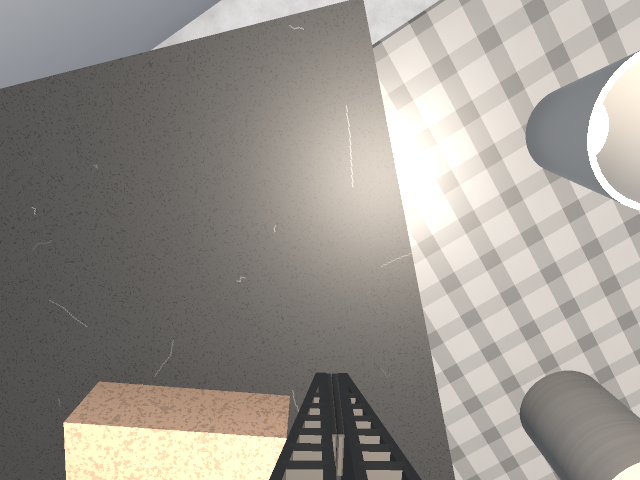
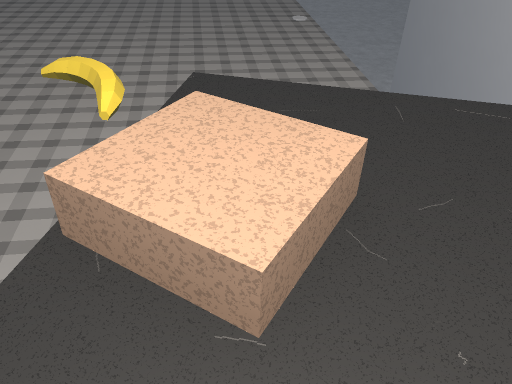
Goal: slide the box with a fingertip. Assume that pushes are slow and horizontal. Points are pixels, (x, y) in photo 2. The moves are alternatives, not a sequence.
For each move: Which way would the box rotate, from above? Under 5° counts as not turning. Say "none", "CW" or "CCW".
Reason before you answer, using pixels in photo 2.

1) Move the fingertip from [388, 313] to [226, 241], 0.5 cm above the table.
Center of mass: [219, 185]
Looking along the push, its line passes 2.5 cm left of the center of mass.
Pushing on the left turns it clockwise.
Answer: CW

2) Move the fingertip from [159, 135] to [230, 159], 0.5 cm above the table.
Center of mass: [219, 185]
Looking along the push, its line passes 5.0 cm left of the center of mass.
Pushing on the left turns it clockwise.
Answer: CW

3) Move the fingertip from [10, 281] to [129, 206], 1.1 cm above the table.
Center of mass: [219, 185]
Looking along the push, its line passes 3.9 cm left of the center of mass.
Pushing on the left turns it clockwise.
Answer: CW
